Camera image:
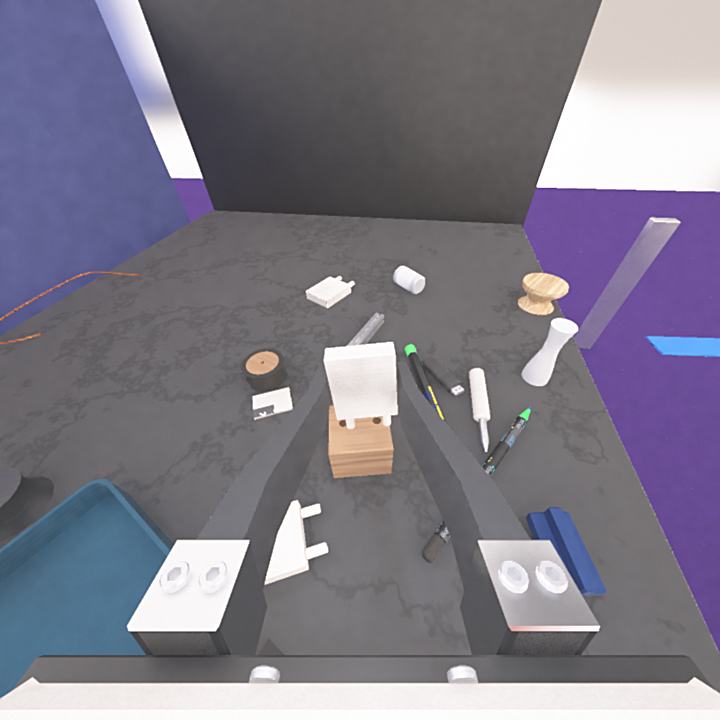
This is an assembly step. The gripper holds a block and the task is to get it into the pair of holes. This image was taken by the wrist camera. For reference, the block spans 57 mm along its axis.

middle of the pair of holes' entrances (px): (360, 421)
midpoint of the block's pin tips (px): (368, 424)
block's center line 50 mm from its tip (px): (360, 361)
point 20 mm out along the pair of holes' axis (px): (359, 403)
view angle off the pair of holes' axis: 33.2°
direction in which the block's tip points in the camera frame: [0.10, 0.80, 0.60]
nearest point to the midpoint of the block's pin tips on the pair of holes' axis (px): (359, 414)
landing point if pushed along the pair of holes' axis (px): (369, 432)

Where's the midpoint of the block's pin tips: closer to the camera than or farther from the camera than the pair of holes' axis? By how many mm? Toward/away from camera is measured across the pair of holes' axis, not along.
closer, 8 mm

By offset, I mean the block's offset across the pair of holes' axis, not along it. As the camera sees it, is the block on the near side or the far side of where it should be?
the near side

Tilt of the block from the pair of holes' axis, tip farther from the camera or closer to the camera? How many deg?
closer, 8.5°

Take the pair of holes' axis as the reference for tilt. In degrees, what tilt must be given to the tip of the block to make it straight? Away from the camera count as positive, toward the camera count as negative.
+8.5°

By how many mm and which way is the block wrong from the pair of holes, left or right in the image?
6 mm right

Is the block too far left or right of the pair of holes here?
right
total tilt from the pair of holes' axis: 9.3°
